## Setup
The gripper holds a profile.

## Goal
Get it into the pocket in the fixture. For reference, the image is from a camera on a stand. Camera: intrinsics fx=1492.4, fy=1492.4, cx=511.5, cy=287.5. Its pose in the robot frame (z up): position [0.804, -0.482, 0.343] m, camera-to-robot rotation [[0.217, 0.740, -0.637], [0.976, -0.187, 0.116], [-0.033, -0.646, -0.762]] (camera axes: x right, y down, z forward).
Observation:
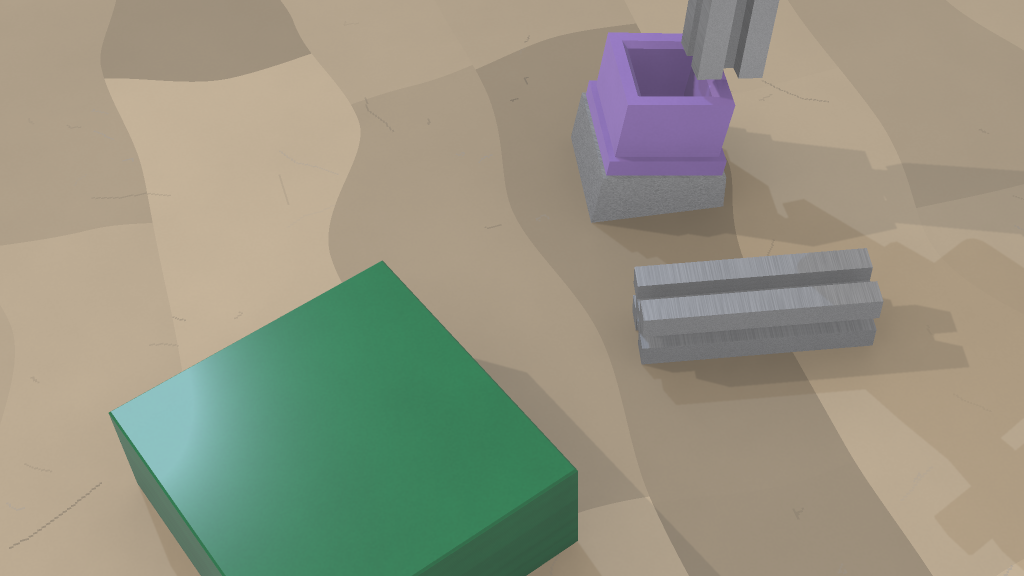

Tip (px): (721, 60)
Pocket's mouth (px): (670, 68)
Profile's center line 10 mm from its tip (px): (726, 31)
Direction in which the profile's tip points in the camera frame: [-0.07, 0.74, 0.67]
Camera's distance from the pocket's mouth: 45.5 cm
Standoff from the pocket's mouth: 3.4 mm
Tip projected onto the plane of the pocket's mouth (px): (718, 68)
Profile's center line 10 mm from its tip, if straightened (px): (729, 33)
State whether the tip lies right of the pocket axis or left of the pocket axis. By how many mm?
13.9 mm right
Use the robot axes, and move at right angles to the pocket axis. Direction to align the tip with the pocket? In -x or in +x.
-x
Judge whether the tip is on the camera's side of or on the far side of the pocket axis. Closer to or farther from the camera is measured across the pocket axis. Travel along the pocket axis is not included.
Far side
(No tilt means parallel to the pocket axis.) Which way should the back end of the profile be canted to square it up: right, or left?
It should be canted right.
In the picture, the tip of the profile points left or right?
right
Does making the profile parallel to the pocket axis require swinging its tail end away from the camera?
No
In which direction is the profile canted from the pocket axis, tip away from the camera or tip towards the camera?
Towards
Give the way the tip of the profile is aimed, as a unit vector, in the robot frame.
[0.11, -0.13, -0.99]
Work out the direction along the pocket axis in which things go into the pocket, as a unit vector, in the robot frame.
[-0.01, -0.16, -0.99]
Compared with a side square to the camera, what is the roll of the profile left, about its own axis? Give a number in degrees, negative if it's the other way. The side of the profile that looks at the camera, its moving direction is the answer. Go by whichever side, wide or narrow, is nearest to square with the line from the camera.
-21
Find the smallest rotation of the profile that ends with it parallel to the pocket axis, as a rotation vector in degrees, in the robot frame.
[-2, 7, -1]
